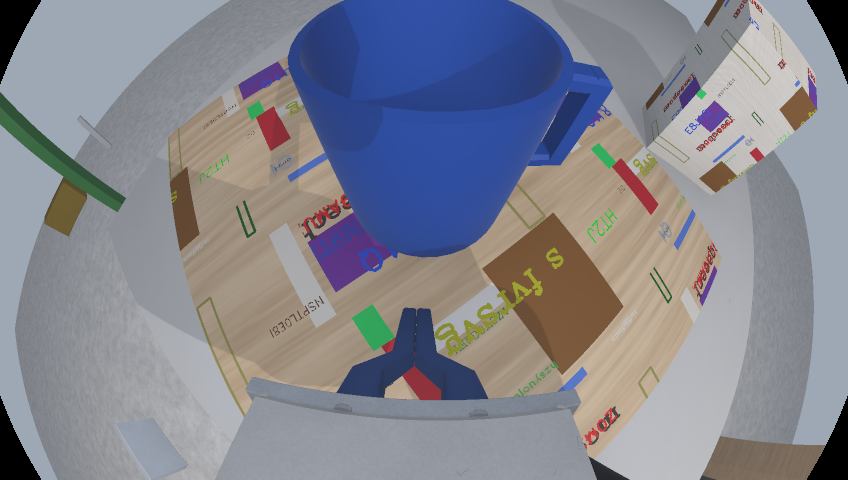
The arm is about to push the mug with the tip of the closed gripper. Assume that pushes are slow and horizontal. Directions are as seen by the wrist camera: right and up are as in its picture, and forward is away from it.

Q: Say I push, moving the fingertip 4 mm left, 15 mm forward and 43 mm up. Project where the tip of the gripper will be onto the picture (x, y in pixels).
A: (407, 217)

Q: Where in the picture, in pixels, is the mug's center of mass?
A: (442, 135)

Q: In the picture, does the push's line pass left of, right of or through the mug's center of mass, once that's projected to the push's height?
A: Left of it

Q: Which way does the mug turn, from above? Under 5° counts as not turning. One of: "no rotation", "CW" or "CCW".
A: CW
